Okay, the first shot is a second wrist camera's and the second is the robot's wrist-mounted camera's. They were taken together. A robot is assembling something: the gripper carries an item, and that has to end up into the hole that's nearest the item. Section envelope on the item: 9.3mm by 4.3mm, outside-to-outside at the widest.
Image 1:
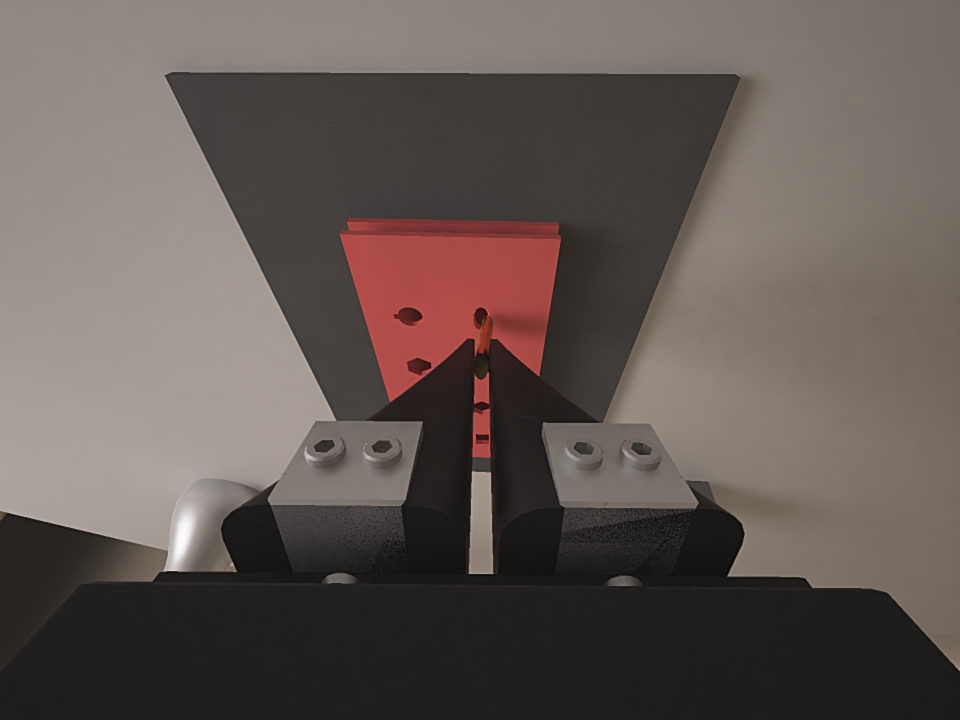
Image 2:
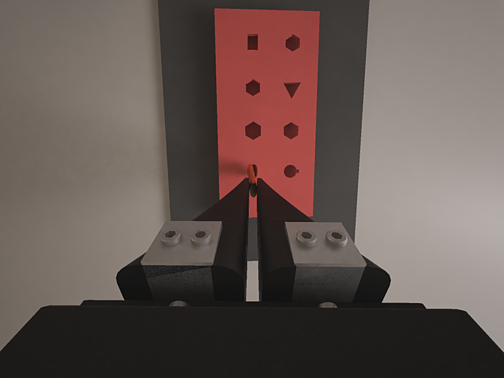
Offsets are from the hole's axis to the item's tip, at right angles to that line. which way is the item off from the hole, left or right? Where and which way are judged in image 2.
left

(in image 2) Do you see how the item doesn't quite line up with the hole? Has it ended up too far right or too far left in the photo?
It's ended up too far left.

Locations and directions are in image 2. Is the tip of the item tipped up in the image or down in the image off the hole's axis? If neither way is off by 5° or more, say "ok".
up

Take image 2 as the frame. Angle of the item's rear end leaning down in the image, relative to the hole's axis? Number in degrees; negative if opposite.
20

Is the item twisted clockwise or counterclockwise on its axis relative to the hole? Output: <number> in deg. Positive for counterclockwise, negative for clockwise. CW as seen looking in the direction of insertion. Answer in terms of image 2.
0

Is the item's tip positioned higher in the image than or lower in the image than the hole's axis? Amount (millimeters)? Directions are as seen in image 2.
1 mm higher

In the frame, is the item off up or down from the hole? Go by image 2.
up
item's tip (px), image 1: (487, 326)
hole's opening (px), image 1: (481, 319)
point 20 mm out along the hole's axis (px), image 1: (478, 358)
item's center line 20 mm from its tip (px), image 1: (483, 350)
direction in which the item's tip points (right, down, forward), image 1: [0.08, -0.46, 0.88]
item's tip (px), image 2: (250, 169)
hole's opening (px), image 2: (253, 171)
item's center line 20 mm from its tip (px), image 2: (252, 182)
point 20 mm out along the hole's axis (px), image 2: (255, 173)
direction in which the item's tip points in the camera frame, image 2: [-0.07, -0.46, 0.88]
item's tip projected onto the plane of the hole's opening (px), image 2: (250, 169)
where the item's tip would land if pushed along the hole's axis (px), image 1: (487, 322)
